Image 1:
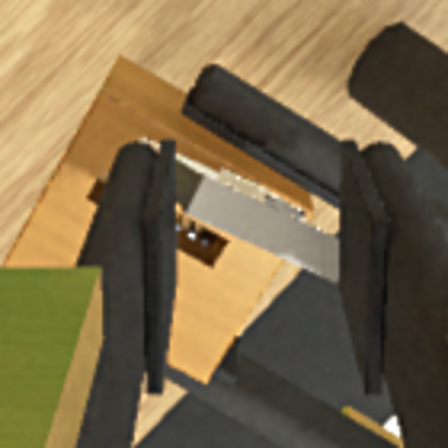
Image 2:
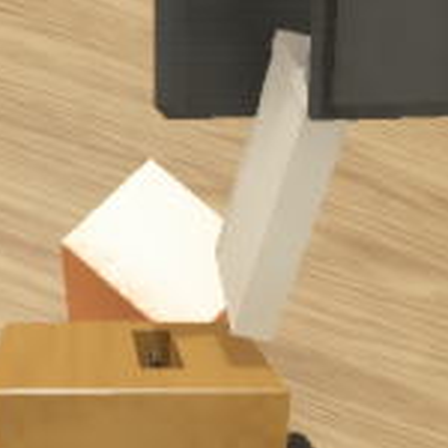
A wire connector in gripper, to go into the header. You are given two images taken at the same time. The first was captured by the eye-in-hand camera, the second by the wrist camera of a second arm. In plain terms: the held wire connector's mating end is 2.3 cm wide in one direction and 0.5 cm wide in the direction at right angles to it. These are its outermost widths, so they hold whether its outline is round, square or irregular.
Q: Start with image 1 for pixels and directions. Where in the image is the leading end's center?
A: (197, 180)

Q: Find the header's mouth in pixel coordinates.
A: (157, 219)

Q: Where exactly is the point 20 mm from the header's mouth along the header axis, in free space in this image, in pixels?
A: (150, 261)

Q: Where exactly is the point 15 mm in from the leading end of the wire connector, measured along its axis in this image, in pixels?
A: (232, 204)

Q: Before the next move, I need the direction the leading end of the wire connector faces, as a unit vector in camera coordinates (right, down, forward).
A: [-0.35, -0.23, 0.91]

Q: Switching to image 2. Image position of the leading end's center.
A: (240, 295)

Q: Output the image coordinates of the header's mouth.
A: (156, 348)

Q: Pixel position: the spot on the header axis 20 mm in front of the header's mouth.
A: (159, 190)

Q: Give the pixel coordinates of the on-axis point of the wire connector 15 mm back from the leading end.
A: (276, 184)

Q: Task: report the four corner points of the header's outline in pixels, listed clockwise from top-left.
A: (131, 329), (170, 329), (186, 369), (140, 369)

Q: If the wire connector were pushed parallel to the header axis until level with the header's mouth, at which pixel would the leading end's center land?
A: (237, 349)

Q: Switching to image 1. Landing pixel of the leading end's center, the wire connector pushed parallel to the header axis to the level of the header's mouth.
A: (197, 168)

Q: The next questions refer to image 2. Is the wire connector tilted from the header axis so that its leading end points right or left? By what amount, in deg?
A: 14 degrees left

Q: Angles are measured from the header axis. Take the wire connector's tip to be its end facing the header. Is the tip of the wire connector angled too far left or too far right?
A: Too far left

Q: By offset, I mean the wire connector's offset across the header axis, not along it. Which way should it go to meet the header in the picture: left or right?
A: Left

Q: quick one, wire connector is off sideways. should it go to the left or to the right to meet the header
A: to the left

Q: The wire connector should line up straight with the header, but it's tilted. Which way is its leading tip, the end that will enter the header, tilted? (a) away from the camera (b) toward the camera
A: a

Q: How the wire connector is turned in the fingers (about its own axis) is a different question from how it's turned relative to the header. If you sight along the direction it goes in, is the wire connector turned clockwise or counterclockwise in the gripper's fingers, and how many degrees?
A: Clockwise, 29 degrees

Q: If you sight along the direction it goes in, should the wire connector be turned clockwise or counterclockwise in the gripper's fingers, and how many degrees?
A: Counterclockwise, 29 degrees
